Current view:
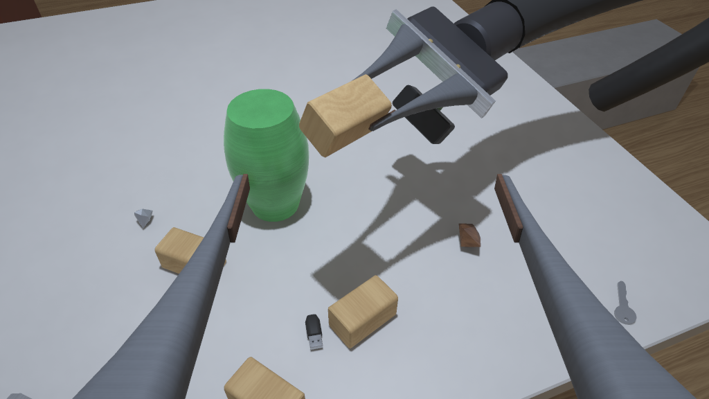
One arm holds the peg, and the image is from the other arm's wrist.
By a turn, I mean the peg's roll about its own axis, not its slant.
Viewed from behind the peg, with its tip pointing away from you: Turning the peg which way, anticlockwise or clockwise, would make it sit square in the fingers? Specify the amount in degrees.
5° clockwise

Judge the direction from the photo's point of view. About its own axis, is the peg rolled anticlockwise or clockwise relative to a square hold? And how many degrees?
5° clockwise

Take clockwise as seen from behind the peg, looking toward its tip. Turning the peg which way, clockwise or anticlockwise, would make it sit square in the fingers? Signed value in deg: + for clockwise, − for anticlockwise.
5

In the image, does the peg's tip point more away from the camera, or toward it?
Toward

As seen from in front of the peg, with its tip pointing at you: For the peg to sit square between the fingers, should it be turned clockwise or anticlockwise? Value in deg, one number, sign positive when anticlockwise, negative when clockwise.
5
